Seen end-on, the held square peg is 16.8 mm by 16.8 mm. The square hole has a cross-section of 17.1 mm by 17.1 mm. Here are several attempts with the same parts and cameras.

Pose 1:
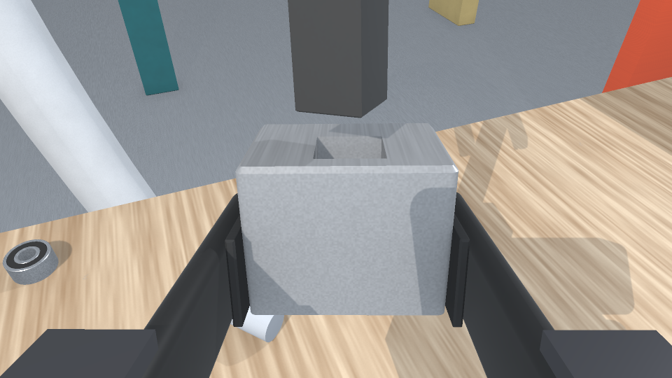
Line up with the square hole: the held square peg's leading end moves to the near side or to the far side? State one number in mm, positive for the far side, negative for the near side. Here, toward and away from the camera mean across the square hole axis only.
-2.0

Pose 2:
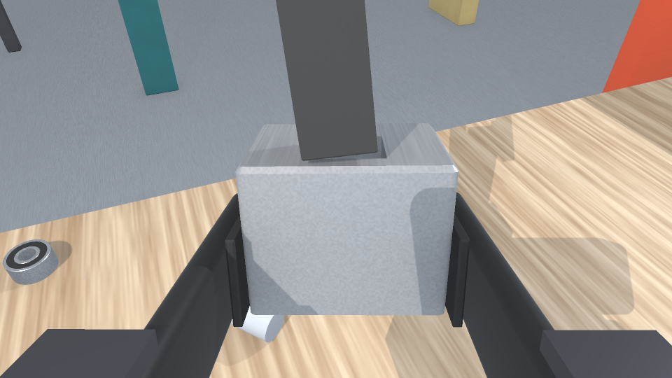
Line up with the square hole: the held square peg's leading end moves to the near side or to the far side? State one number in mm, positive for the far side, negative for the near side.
5.3

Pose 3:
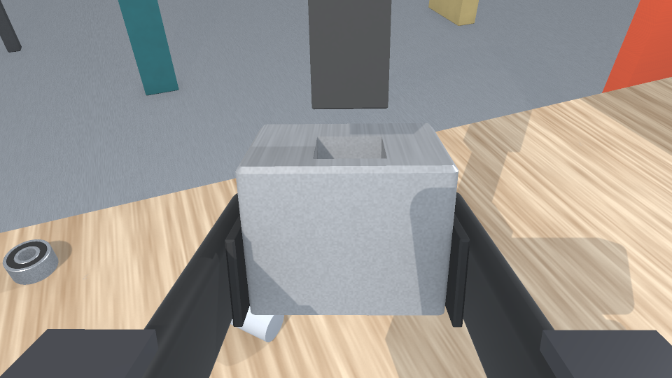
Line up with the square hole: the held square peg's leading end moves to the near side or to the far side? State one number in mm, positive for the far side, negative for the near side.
0.0

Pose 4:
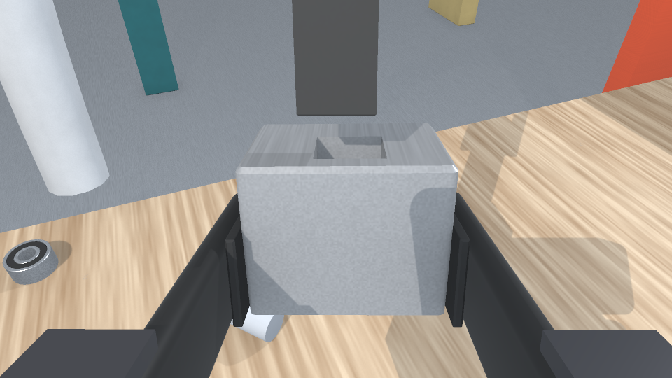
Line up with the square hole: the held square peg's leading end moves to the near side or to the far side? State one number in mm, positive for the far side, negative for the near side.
5.3

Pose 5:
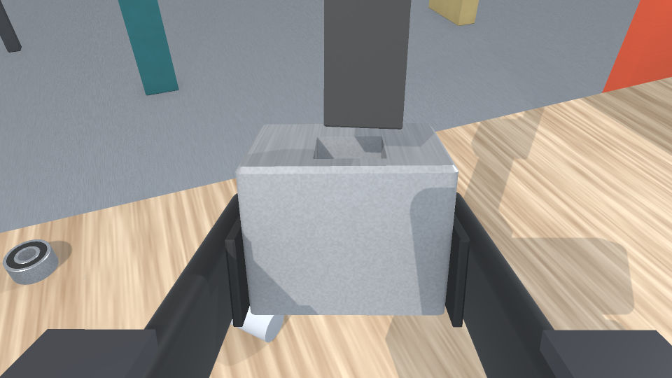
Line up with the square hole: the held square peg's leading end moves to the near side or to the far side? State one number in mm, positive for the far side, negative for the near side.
4.7

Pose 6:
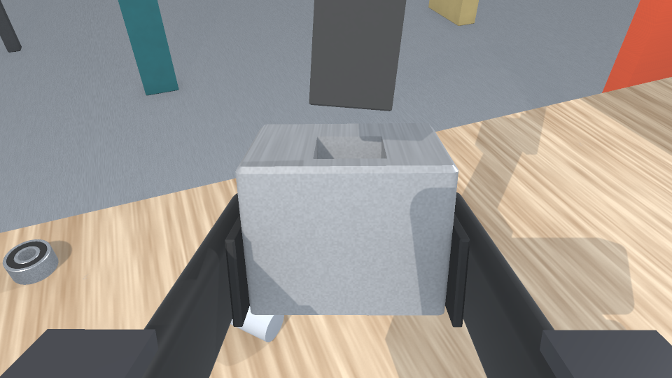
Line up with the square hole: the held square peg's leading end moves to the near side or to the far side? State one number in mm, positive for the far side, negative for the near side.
8.3

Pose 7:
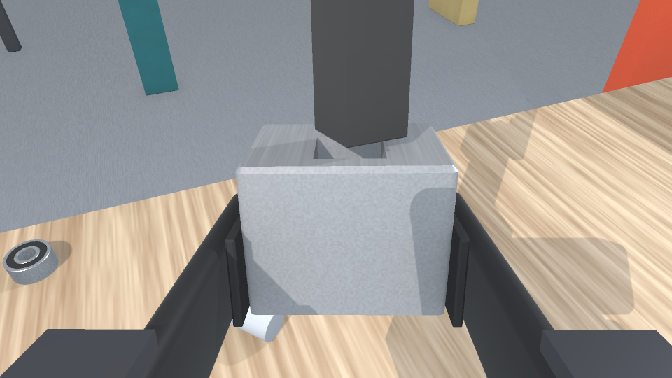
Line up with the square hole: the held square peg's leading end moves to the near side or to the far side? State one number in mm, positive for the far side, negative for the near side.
-2.2

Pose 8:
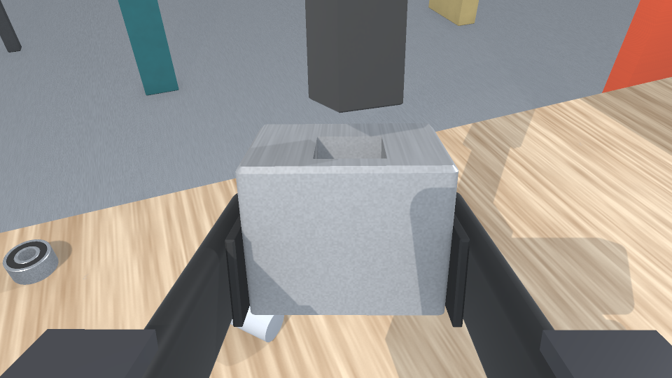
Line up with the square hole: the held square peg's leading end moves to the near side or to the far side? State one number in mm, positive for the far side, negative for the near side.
-2.0
